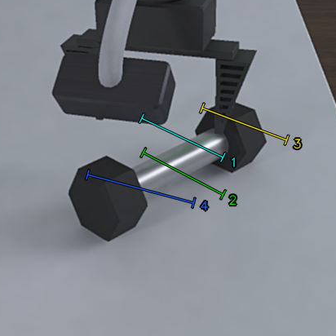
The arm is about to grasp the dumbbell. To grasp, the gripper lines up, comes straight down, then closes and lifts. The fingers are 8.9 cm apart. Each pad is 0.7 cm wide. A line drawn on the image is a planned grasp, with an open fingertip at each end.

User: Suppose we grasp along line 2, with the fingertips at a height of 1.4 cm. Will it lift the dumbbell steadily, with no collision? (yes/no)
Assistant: yes
